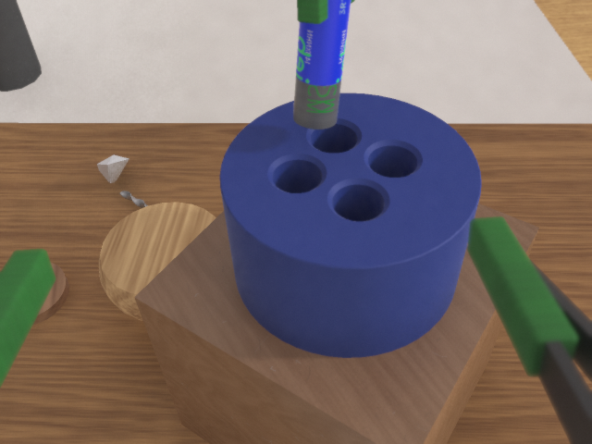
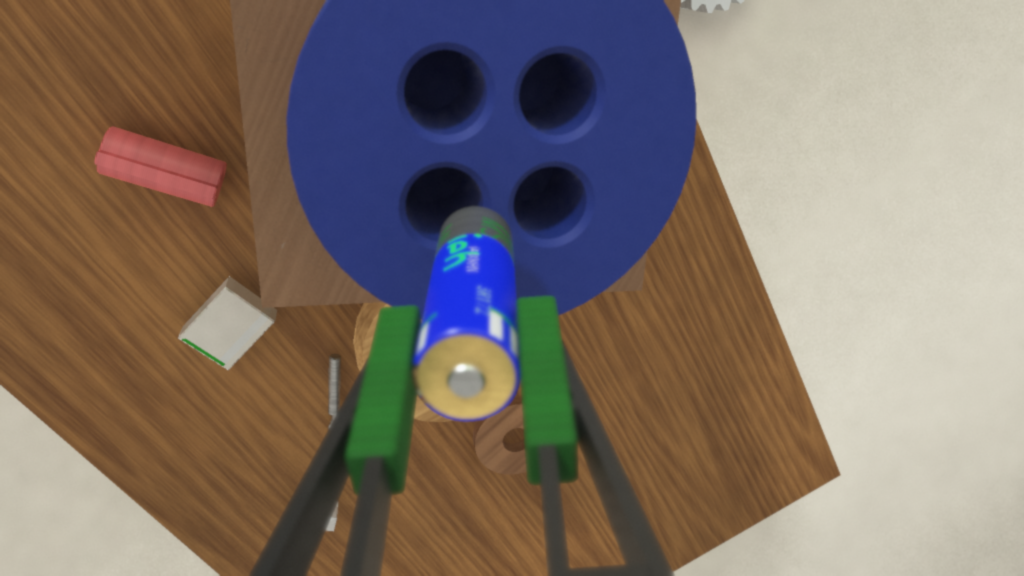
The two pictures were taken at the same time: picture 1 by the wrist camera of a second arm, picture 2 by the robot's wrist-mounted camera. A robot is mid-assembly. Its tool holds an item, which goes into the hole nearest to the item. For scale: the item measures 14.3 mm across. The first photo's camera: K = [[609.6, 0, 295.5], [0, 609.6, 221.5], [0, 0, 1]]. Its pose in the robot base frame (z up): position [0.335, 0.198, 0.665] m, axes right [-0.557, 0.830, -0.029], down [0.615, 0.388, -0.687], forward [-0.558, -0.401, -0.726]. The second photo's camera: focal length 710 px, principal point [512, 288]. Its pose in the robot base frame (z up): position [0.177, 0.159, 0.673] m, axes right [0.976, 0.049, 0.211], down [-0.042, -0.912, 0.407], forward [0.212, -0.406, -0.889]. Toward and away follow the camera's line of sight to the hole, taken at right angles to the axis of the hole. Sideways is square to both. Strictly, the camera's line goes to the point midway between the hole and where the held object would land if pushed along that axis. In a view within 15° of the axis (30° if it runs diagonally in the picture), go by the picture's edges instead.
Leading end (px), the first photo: [314, 119]
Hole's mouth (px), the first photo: [333, 135]
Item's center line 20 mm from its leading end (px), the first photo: [320, 60]
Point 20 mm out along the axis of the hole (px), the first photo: [334, 84]
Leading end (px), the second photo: [475, 240]
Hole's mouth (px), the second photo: [445, 207]
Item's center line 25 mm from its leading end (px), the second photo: [472, 296]
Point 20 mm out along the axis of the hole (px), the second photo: [460, 242]
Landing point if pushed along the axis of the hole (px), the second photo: [469, 227]
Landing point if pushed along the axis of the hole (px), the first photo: [315, 138]
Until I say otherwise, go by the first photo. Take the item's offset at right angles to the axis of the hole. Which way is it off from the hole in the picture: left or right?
Left
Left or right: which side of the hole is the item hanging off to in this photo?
left
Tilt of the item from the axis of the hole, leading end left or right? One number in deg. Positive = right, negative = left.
-5
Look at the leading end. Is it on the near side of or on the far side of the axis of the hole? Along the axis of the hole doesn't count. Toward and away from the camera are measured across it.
Near side
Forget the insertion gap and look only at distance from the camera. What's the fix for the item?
Move it away from the camera.
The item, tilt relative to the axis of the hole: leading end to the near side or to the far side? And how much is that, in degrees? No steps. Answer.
10 degrees to the near side
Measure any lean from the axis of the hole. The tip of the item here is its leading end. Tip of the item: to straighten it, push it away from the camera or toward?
Away
